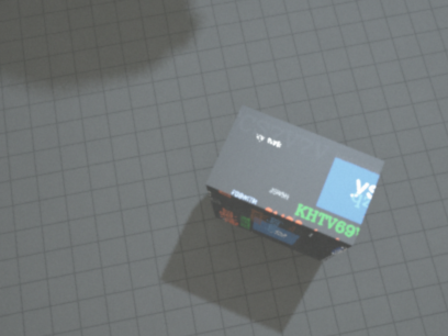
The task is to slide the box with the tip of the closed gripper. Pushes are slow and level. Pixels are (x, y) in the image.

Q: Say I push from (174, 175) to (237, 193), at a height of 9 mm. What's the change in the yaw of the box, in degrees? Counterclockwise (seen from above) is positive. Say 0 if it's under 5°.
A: 0

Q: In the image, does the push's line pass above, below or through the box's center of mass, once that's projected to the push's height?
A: Through it

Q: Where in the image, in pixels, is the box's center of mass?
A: (287, 193)

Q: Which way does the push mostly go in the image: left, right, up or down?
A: right
